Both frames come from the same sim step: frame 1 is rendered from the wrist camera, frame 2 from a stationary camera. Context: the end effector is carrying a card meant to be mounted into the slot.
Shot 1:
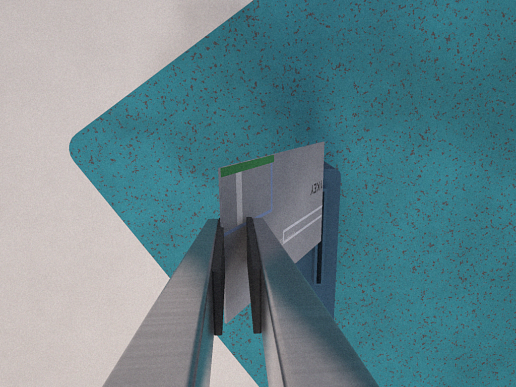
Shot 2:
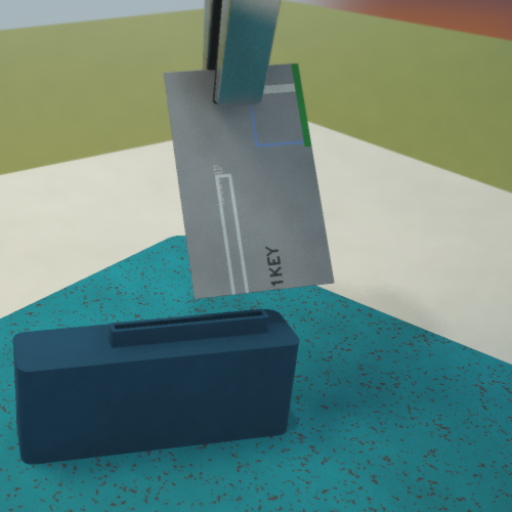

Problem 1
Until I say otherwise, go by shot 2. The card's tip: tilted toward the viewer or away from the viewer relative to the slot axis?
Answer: Toward
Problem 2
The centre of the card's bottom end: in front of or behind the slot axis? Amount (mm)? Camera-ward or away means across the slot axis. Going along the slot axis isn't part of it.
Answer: 12.8 mm behind
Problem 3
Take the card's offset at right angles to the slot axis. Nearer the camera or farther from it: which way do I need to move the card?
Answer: Nearer the camera.
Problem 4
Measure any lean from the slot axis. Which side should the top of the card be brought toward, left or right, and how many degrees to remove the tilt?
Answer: Right, 13°
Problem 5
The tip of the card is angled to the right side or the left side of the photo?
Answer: It is angled to the right side.
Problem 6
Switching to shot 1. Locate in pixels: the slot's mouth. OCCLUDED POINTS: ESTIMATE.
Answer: (320, 239)
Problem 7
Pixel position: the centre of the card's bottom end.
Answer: (321, 192)
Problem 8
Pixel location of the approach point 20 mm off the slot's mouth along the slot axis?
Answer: (327, 252)
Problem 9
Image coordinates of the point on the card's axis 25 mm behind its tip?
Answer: (301, 204)
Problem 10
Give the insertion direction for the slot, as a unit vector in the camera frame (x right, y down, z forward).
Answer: [-0.02, -0.23, 0.97]
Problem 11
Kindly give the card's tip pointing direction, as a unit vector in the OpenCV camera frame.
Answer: [0.53, -0.22, 0.82]
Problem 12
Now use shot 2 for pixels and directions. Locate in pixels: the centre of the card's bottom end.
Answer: (265, 291)
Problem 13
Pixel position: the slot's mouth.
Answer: (189, 320)
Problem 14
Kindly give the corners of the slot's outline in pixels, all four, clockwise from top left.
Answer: (113, 325), (260, 311), (263, 315), (115, 329)
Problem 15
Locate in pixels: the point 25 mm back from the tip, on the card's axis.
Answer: (255, 224)
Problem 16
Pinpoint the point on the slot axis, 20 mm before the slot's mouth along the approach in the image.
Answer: (192, 272)
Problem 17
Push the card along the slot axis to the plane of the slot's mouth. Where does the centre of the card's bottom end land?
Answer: (263, 310)
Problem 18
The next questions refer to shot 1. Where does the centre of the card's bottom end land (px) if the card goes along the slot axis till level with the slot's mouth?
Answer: (318, 189)
